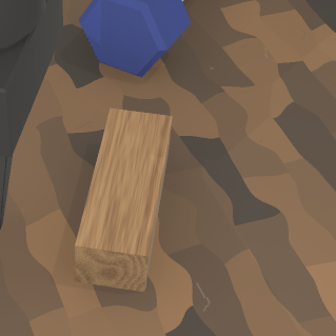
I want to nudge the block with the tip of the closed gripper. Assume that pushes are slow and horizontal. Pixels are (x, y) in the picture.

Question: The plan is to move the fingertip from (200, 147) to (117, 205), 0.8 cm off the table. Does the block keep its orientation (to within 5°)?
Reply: No.
